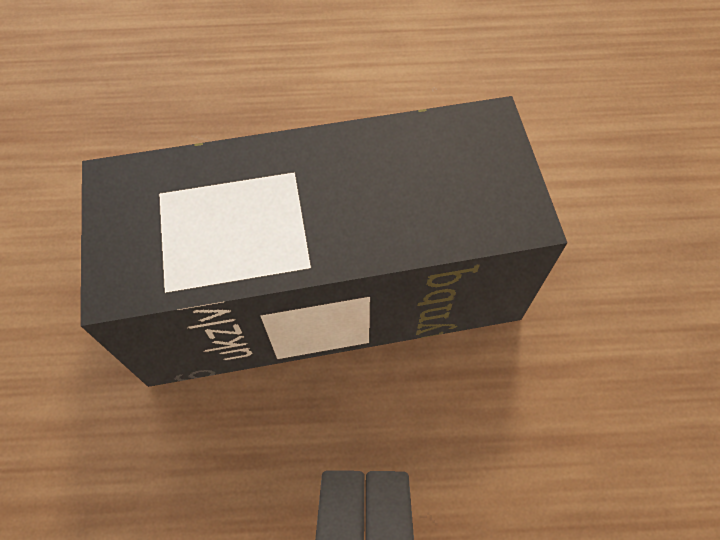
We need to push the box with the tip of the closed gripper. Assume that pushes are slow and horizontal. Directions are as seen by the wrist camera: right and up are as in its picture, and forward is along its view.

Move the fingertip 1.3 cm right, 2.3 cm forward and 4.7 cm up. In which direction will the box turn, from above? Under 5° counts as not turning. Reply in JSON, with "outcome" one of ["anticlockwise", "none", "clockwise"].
{"outcome": "anticlockwise"}

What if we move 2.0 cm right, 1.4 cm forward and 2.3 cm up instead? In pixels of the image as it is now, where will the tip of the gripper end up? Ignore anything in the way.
[454, 357]

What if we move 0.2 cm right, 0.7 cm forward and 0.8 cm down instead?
[372, 515]

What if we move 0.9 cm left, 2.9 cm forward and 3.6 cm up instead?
[326, 295]

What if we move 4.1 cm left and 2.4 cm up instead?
[155, 365]
